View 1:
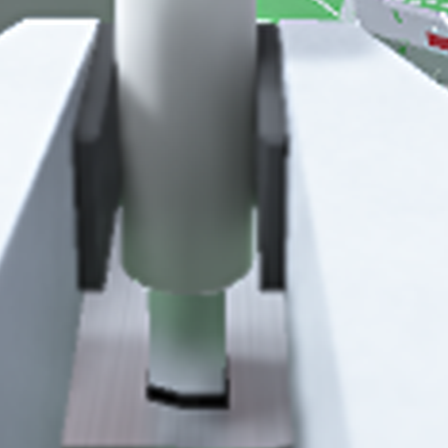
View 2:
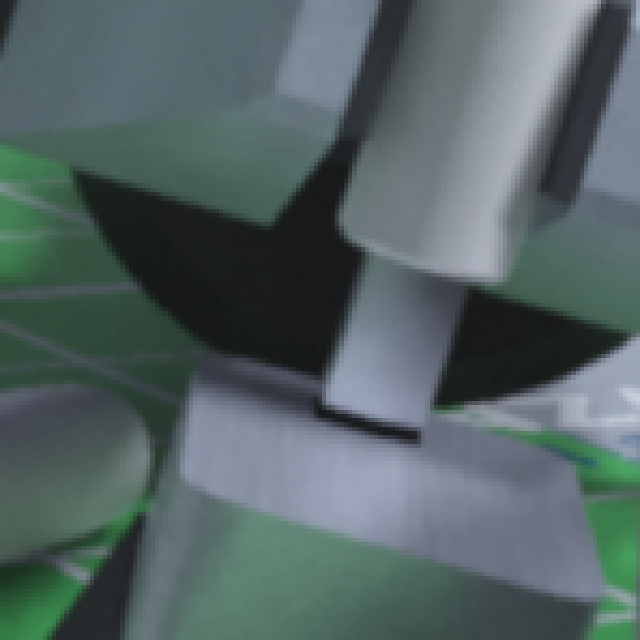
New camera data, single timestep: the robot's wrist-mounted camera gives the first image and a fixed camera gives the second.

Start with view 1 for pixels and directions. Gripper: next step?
It's lined up and straight, so guide it straight in.

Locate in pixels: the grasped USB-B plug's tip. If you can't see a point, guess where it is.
[187, 368]

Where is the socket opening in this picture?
[187, 380]

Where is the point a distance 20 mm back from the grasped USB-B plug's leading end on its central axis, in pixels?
[187, 180]

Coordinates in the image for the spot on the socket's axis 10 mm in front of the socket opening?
[187, 288]

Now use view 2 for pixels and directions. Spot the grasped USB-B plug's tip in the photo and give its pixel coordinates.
[371, 409]

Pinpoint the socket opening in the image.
[366, 422]

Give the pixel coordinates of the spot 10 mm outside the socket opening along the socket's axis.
[409, 292]

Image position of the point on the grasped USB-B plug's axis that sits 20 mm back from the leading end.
[456, 148]

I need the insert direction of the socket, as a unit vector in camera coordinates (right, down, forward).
[-0.32, 0.95, 0.06]

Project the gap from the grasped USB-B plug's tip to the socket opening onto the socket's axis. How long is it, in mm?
1 mm

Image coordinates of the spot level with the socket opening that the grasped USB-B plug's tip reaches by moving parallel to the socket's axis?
[367, 423]

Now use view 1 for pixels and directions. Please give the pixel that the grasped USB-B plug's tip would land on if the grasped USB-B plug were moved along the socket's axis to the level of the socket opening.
[187, 378]
